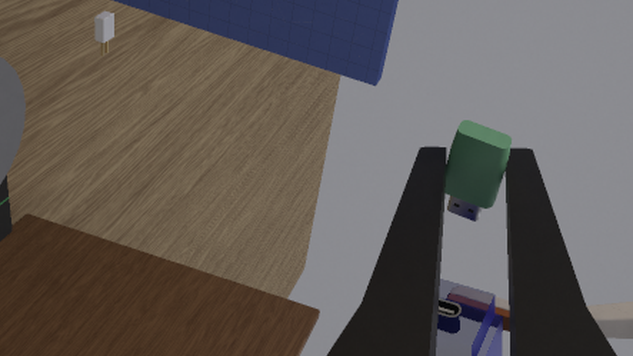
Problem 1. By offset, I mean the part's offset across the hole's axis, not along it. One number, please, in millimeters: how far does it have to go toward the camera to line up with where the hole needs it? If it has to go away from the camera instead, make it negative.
+18 mm
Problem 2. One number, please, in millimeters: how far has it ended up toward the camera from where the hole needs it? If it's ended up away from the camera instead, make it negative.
-18 mm
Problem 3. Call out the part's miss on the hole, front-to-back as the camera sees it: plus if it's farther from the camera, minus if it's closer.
+18 mm
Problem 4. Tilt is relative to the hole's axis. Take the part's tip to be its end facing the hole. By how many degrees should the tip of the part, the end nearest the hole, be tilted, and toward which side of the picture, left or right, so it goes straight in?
12° to the right
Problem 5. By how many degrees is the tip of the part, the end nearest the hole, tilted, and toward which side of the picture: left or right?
12° to the left
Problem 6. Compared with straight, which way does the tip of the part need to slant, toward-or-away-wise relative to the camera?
Toward the camera
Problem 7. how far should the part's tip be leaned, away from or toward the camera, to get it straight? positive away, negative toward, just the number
-3°
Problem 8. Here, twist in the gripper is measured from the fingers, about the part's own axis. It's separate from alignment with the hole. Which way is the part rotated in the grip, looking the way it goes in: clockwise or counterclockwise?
clockwise
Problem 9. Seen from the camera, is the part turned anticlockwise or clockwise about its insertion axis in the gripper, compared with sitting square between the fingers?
Clockwise
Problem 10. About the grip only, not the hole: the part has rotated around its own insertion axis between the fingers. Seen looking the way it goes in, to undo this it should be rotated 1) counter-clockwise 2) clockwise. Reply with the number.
1
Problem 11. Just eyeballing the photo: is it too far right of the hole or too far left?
It's too far right.
